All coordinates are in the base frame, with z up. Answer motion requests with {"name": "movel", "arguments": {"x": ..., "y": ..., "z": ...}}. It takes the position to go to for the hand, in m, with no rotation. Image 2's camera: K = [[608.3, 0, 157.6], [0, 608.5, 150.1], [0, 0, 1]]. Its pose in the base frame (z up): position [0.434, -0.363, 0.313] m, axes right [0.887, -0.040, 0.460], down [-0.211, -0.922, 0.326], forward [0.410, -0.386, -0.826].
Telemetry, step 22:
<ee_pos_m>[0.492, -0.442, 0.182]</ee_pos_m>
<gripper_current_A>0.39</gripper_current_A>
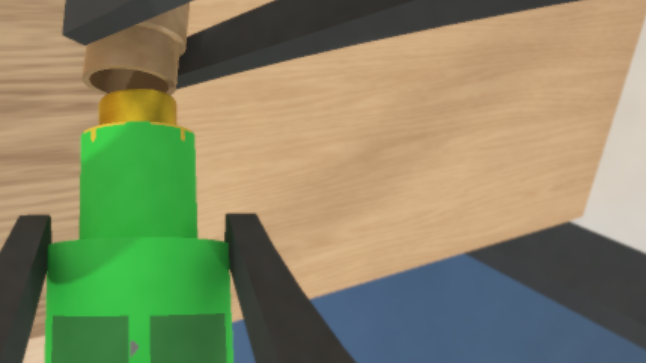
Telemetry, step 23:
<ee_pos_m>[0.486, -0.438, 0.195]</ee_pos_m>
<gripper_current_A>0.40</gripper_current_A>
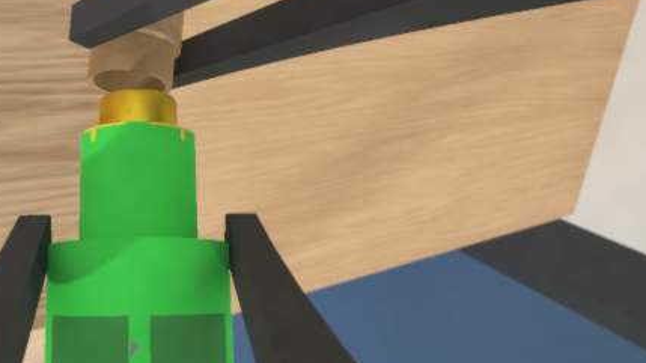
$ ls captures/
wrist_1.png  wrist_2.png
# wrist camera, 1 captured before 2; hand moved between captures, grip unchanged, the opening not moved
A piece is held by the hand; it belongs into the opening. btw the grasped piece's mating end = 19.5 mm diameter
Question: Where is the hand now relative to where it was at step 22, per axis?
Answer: [-0.006, 0.004, 0.013]
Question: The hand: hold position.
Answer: {"name": "movel", "arguments": {"x": 0.486, "y": -0.438, "z": 0.195}}
